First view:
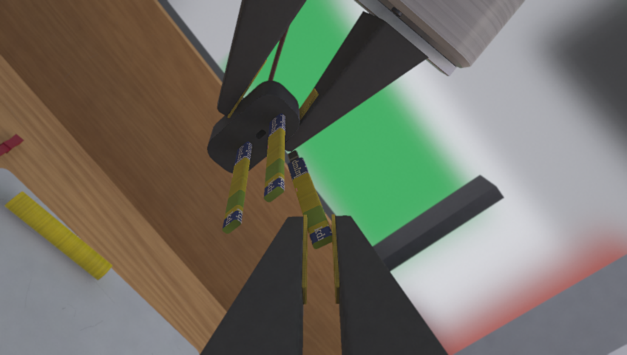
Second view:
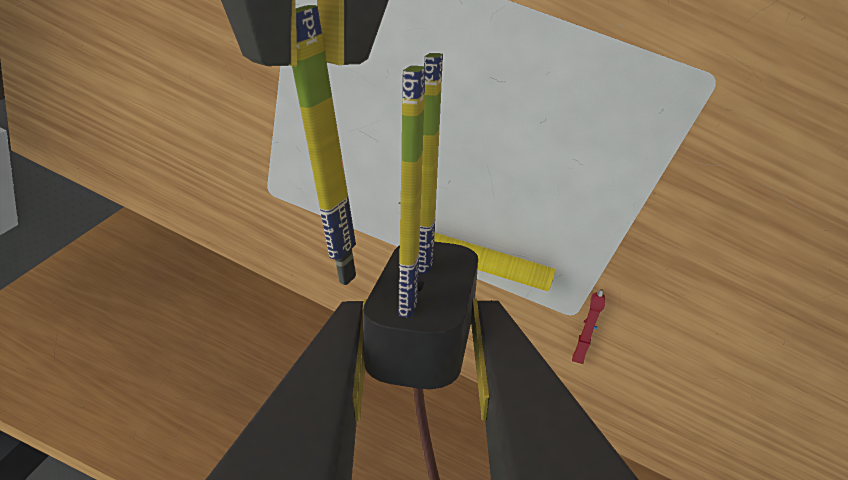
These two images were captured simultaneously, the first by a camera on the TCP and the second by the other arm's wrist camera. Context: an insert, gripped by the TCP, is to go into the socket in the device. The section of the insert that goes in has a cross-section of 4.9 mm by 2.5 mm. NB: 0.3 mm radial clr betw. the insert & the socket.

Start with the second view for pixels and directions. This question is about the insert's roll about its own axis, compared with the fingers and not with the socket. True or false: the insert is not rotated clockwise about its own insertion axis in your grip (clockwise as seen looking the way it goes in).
True
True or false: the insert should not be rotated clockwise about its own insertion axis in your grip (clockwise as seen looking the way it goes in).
False
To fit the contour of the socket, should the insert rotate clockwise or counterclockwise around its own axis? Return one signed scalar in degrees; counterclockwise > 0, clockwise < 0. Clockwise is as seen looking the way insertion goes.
+18.9
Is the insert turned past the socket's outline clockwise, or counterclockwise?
clockwise
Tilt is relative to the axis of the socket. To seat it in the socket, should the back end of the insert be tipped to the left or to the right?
right
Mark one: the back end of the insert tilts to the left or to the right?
left
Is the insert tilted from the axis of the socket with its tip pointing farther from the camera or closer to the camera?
Farther
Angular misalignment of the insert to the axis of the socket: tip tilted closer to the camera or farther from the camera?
Farther
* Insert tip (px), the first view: [292, 153]
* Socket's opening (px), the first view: [260, 134]
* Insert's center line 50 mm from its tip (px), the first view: [315, 217]
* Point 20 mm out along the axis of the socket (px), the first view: [258, 157]
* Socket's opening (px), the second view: [417, 285]
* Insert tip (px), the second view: [348, 279]
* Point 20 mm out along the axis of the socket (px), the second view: [419, 213]
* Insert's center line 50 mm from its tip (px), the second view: [313, 83]
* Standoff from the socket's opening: 1.9 mm
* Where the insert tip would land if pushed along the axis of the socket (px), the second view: [348, 286]
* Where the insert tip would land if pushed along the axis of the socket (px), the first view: [292, 151]
